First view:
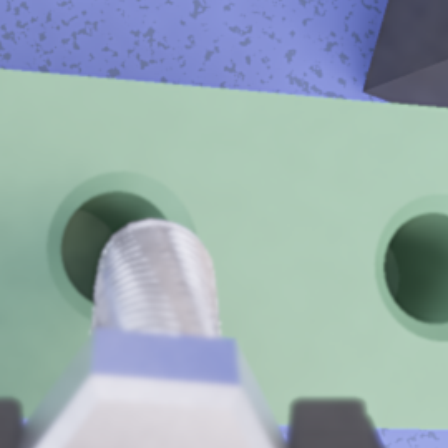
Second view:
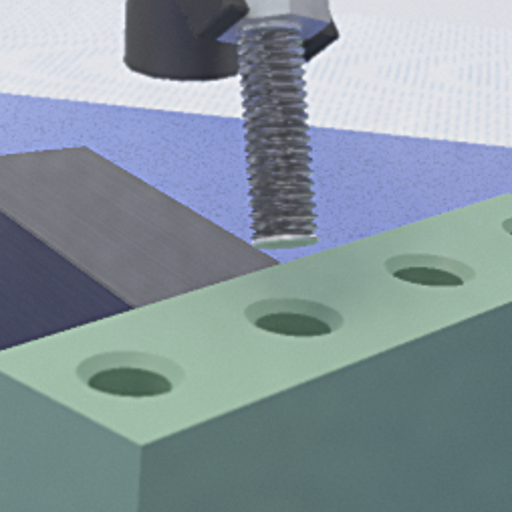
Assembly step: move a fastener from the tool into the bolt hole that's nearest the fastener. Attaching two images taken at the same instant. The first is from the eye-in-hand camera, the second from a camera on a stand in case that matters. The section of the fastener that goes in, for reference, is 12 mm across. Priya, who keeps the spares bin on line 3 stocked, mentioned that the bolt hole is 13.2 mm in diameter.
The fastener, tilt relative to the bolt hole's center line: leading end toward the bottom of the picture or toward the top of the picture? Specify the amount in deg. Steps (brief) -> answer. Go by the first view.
Leading end at [155, 272]
30 mm back along its center line: [155, 400]
If it were straight, that would be at [255, 256]
The difference has a component of 123.5 px toward the bottom of the picture
At about 11.97 px/mm, that's 123.5 / 11.97 = 10.3 mm
Its rear end leans asin(10.3 / 30) = 20° that way, so its leading end points toward the top of the picture
=> up, 20°
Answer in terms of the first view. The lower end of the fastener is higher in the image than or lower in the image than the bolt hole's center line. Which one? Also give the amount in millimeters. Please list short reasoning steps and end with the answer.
Leading end at [155, 272], bolt hole at [123, 249]
Gap along the axis ≈ 12.2 mm
Pushed straight in, it lands at [124, 277]
Its miss has a component of 27.5 px toward the bottom of the picture
Scale that way ≈ 9.14 px/mm
Offset = 27.5 / 9.14 = 3.0 mm
=> lower, 3.0 mm
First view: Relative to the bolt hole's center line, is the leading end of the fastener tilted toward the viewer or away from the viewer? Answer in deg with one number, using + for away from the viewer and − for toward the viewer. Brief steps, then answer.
Leading end at [155, 272]
30 mm back along its center line: [155, 400]
If it were straight, that would be at [255, 256]
The difference has a component of 111.6 px toward the viewer
At about 11.39 px/mm, that's 111.6 / 11.39 = 9.8 mm
Its rear end leans asin(9.8 / 30) = 19° that way, so its leading end points away from the viewer
=> 19
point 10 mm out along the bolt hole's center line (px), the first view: [148, 243]
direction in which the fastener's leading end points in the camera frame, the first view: [0.00, -0.32, 0.95]
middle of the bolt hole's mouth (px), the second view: [293, 316]
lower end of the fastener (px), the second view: [285, 244]
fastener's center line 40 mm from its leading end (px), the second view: [268, 15]
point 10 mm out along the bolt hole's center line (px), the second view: [298, 262]
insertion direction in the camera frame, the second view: [-0.06, 0.94, 0.33]
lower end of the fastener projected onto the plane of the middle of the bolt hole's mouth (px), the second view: [279, 311]
